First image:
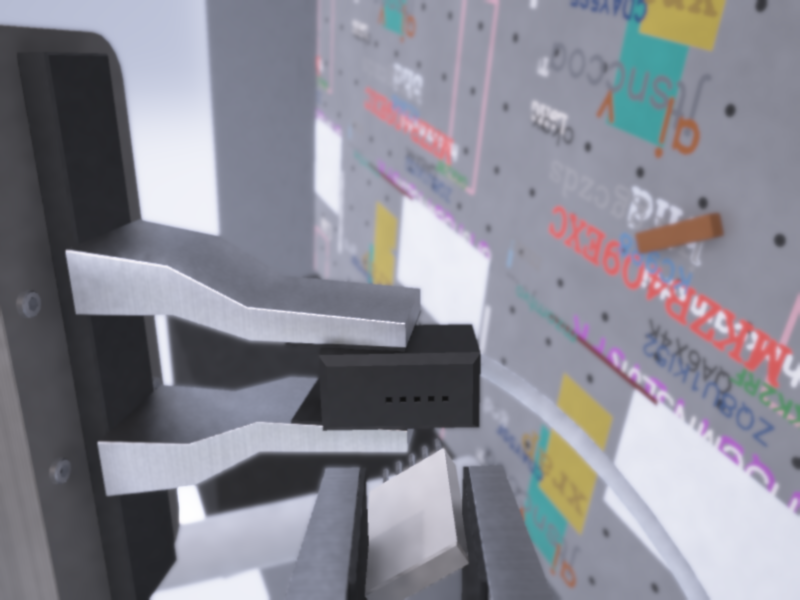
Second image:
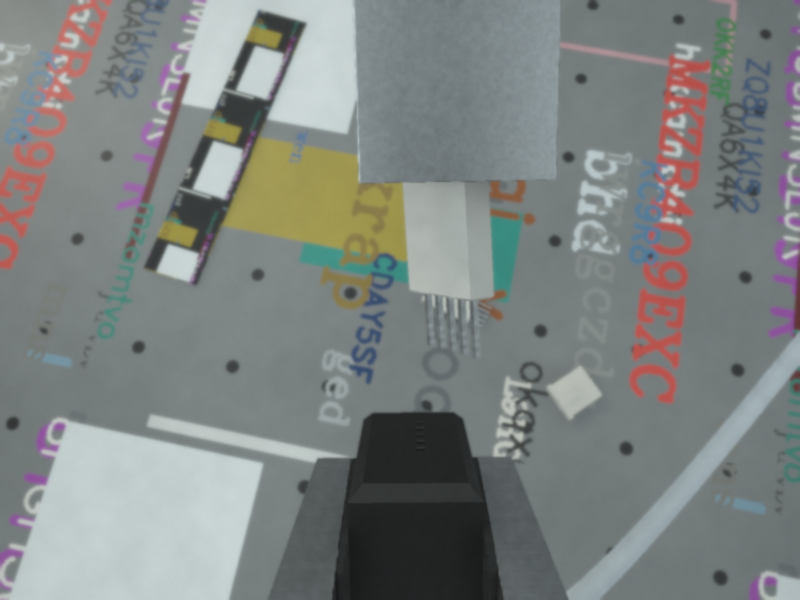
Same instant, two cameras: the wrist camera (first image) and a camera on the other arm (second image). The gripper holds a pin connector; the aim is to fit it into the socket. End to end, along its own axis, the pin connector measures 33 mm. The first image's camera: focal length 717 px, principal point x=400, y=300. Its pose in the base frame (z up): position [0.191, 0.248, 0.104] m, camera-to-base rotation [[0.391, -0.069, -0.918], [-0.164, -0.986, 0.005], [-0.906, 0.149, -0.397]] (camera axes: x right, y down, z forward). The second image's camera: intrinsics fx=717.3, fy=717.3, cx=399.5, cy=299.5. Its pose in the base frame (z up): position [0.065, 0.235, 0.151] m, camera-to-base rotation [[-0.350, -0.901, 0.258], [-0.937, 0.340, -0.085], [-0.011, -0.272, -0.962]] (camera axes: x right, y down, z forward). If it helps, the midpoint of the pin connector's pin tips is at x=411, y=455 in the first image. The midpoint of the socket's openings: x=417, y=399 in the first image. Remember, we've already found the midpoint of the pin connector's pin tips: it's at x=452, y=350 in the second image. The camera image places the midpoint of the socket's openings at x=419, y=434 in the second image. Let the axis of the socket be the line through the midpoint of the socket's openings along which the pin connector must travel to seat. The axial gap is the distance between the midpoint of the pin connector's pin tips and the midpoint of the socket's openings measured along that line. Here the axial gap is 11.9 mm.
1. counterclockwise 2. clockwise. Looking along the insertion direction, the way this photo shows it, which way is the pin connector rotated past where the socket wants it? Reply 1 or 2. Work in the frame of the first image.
1
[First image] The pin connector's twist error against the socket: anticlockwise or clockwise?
The twist error is anticlockwise.
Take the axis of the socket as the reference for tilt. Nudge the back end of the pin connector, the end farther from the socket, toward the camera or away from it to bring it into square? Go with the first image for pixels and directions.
Away from it
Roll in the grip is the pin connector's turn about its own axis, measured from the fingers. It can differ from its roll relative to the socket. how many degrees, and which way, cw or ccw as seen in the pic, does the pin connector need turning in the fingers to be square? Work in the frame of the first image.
32° cw
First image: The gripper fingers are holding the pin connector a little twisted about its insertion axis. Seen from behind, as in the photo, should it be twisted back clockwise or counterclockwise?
Clockwise
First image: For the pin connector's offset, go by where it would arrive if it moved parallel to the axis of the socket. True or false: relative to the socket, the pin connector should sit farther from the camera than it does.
False
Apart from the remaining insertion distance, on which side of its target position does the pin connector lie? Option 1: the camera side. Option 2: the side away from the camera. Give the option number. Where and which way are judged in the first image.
2
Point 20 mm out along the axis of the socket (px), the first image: x=421, y=457
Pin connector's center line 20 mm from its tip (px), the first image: x=414, y=522
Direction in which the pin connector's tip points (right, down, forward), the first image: [0.00, -0.26, 0.97]
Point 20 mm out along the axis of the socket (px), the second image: x=418, y=287
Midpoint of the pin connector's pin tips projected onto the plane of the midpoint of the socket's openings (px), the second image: x=452, y=438
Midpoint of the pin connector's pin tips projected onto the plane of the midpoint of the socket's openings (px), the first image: x=410, y=421
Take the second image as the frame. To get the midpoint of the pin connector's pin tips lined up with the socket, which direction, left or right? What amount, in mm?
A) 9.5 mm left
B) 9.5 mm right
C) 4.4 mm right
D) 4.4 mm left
D
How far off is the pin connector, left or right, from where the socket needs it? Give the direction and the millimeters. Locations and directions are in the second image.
4.4 mm right
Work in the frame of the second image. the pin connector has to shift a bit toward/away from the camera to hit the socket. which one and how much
away, 1.1 mm
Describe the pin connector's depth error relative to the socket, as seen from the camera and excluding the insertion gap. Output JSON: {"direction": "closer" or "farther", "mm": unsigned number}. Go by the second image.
{"direction": "closer", "mm": 1.1}
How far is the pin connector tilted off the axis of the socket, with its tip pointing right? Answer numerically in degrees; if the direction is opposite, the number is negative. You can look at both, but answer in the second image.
3
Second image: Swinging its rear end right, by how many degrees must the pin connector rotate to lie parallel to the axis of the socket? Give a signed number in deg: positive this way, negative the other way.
3
